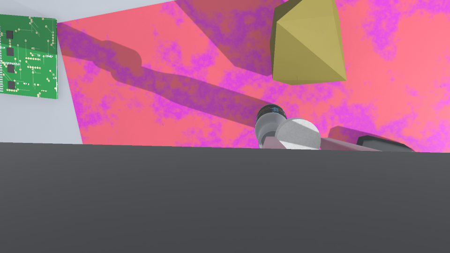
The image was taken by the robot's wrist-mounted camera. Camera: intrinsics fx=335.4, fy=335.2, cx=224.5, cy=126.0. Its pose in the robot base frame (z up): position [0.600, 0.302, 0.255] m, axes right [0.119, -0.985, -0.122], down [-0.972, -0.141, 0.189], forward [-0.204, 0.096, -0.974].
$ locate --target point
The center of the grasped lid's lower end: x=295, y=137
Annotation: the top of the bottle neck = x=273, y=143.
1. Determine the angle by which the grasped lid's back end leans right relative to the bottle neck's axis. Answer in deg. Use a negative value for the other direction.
2.7

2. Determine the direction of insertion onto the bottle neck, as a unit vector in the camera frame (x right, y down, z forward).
[0.12, -0.19, 0.97]

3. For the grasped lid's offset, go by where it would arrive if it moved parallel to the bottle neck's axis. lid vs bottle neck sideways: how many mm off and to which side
11.6 mm, right

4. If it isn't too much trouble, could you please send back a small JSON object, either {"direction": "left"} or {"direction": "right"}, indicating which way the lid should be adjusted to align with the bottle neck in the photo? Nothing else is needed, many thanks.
{"direction": "left"}

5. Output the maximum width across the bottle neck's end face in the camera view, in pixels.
30 px

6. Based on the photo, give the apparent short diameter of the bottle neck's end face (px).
29 px

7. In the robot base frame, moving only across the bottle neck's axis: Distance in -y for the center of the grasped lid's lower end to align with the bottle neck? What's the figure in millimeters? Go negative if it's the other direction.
-11.0

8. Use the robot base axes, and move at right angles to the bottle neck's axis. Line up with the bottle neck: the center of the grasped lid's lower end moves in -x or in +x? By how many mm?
-x, 5.6 mm

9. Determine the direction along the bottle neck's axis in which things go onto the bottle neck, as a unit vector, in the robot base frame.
[0.00, 0.00, -1.00]

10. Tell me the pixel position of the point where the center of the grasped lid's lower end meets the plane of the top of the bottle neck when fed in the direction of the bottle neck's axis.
x=294, y=136

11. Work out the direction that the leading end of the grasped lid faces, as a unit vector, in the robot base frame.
[-0.10, 0.04, -0.99]

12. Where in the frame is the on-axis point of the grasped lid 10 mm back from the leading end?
x=298, y=140

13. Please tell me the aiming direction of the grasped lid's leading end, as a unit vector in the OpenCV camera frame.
[0.07, -0.10, 0.99]

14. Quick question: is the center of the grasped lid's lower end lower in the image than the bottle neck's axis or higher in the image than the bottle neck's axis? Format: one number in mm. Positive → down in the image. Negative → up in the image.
-4.2

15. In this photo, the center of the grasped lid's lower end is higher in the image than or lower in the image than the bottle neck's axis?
Higher
